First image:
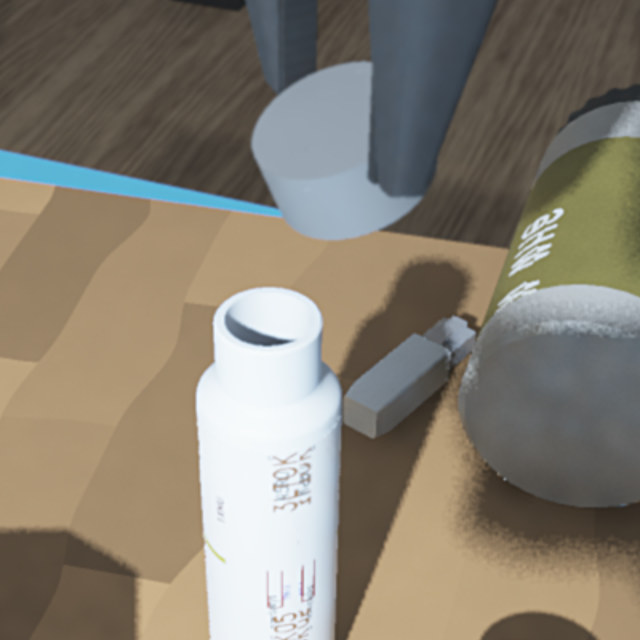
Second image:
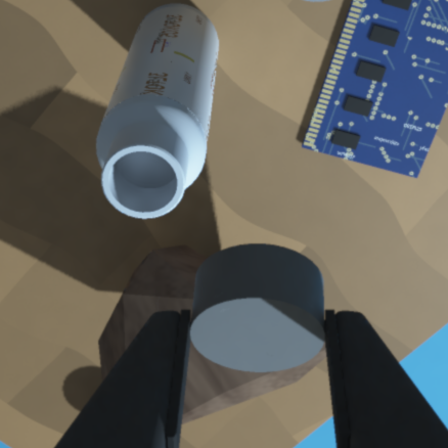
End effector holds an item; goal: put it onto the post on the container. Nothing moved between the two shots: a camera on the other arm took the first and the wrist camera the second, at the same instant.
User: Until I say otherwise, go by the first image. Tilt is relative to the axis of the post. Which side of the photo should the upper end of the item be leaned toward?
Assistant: The right.

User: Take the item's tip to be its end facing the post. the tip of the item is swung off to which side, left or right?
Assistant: right

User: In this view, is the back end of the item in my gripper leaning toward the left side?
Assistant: Yes

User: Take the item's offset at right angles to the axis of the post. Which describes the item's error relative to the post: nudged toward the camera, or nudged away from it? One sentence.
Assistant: It's nudged toward the camera.

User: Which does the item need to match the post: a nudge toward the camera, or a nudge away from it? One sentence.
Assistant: It needs a nudge away from the camera.

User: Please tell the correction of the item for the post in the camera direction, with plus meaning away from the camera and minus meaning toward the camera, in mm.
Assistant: +24.9 mm

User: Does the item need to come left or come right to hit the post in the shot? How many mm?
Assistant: Left, 15.4 mm

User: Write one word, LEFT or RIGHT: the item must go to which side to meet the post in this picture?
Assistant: LEFT

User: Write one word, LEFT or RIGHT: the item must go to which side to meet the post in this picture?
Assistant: LEFT

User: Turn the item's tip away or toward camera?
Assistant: toward

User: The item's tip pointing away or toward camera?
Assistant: away

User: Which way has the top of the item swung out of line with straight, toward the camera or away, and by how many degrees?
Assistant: Toward the camera, 9°
